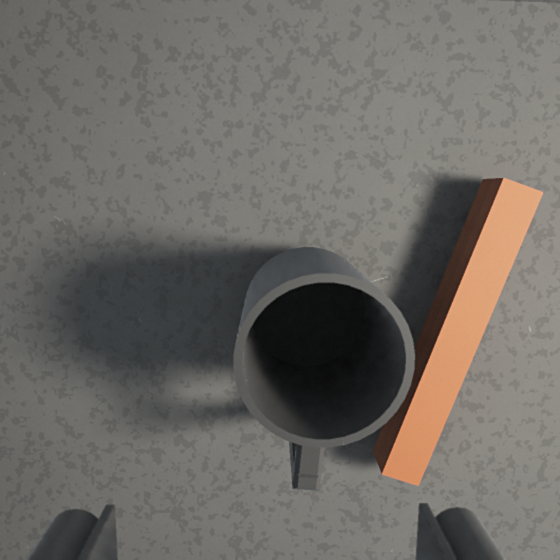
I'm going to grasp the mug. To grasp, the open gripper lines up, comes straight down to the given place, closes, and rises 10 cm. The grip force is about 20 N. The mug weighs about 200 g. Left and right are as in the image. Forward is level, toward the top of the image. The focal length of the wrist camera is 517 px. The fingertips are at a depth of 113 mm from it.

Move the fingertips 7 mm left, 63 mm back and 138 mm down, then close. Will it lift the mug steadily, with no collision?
No
